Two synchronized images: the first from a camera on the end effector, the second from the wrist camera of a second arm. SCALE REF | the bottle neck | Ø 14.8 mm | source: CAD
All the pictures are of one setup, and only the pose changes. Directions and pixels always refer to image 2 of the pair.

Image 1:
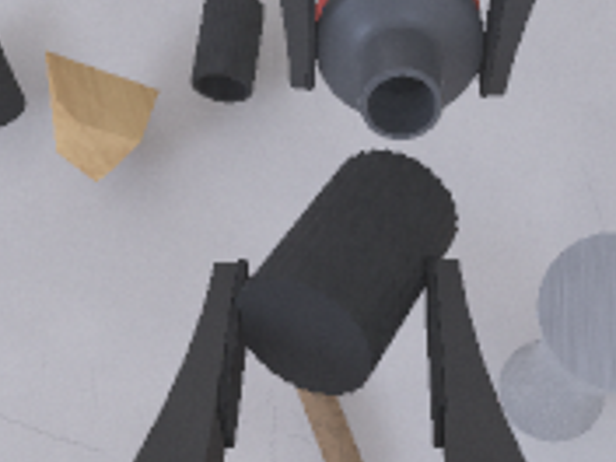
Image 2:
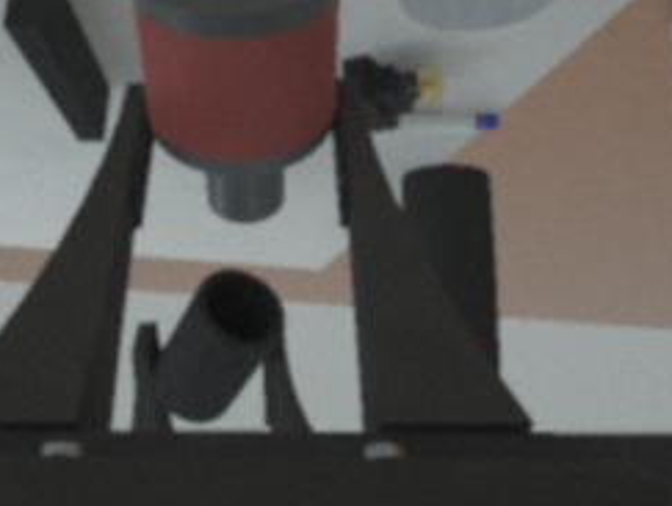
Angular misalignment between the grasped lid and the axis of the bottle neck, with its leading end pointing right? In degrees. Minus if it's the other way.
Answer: 24
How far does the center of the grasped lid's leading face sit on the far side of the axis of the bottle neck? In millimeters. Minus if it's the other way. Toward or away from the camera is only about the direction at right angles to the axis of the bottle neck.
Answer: -1.3
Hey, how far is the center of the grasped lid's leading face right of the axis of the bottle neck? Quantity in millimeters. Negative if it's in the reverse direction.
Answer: -2.0
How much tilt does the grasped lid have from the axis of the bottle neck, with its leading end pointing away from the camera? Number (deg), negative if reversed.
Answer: -3
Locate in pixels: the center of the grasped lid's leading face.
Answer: (242, 307)
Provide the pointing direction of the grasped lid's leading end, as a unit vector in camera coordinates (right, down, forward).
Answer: [0.38, -0.71, -0.60]

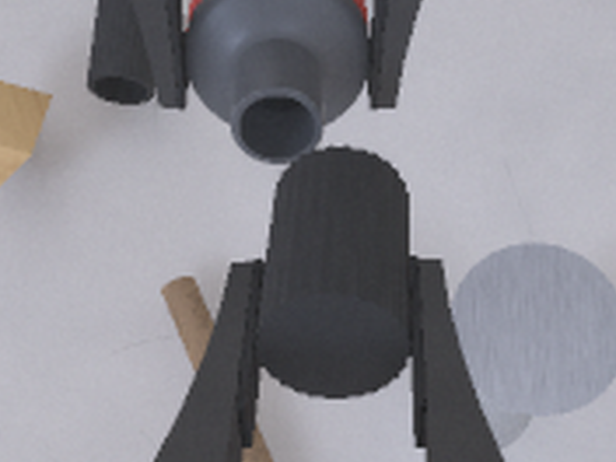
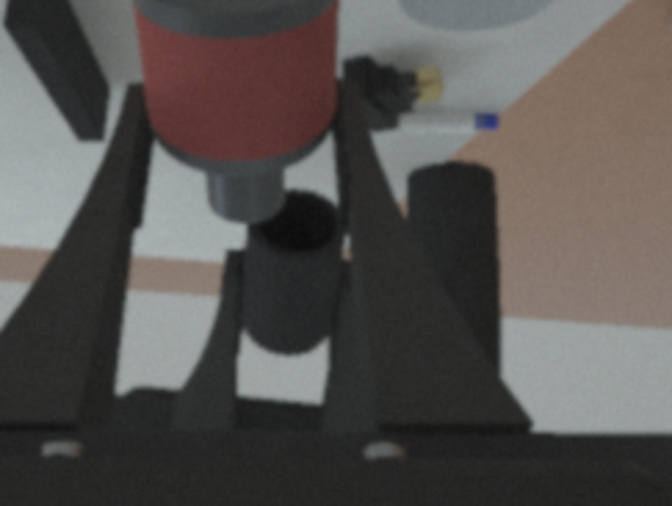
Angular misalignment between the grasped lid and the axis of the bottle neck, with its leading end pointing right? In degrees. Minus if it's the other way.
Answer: 4
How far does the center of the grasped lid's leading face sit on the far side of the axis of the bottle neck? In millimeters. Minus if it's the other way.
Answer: 5.0
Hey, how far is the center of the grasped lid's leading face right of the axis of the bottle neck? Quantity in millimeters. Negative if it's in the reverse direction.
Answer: 10.0
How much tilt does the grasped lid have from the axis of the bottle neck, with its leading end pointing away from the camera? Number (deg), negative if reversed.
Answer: 0
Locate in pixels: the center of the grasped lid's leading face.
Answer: (297, 221)
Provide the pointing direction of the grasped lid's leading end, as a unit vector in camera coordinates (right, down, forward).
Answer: [0.04, -0.79, -0.62]
